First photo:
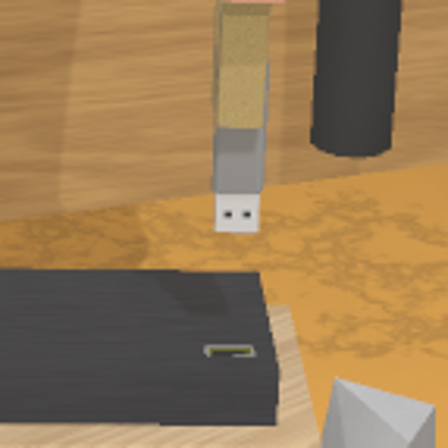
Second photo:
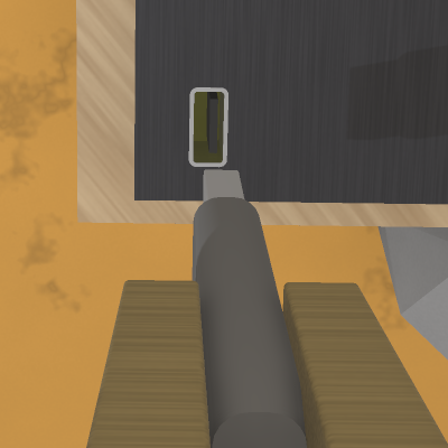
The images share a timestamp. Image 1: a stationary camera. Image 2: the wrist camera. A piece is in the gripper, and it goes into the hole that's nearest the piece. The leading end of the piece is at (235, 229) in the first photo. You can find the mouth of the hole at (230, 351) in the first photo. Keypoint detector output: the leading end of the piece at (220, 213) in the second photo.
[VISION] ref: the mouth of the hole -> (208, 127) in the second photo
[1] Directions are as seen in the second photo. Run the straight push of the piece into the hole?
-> Yes. It's lined up and straight, so push it straight in.
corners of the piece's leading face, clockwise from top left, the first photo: (213, 226), (256, 226), (257, 233), (214, 232)
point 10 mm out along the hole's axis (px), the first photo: (231, 319)
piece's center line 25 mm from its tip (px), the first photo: (239, 145)
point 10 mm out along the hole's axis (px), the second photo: (211, 146)
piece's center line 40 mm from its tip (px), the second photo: (244, 391)
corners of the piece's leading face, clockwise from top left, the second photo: (203, 169), (238, 169), (236, 257), (201, 256)
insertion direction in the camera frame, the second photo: [0.01, -0.18, 0.98]
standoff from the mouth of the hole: 37.8 mm
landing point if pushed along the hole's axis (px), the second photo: (207, 127)
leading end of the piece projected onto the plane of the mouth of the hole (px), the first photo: (229, 351)
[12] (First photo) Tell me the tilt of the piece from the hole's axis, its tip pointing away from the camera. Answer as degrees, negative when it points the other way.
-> 0
